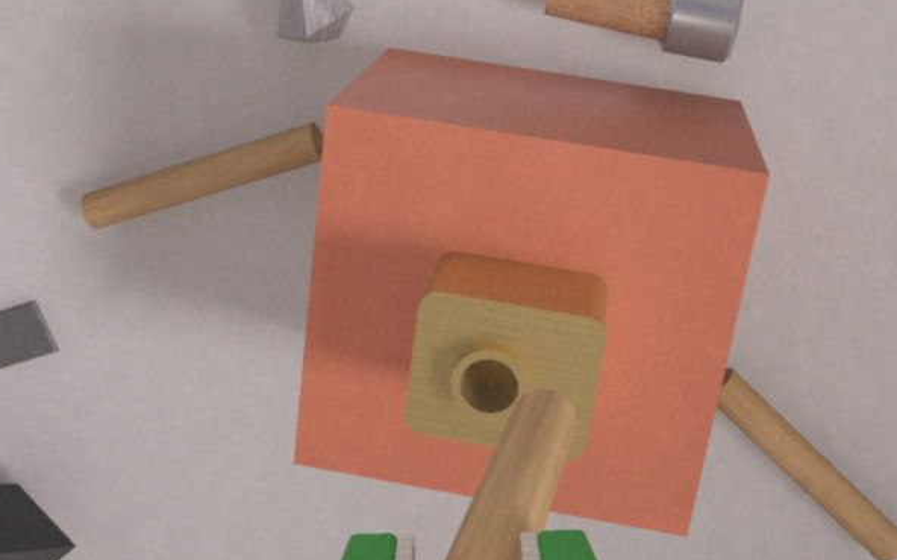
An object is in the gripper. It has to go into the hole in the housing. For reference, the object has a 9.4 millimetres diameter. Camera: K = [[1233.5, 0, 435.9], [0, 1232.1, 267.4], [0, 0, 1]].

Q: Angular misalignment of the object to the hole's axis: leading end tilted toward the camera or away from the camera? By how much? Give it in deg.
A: Away, 2 degrees
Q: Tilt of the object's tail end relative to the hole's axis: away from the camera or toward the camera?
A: Toward
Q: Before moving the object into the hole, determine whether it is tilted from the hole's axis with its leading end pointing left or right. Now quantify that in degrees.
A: Right, 5 degrees
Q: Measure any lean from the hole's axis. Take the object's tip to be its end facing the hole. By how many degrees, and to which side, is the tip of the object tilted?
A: 5° to the right
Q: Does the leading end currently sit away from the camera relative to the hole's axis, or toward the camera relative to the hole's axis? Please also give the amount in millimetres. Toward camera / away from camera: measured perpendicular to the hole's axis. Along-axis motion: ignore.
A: Toward, 12.7 mm
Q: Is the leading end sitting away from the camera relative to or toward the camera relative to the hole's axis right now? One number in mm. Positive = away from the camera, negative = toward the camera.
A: -12.7
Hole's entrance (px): (489, 386)
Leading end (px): (544, 418)
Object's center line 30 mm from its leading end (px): (506, 517)
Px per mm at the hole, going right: 5.7
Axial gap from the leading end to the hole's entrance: 33.0 mm
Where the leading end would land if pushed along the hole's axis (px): (557, 331)
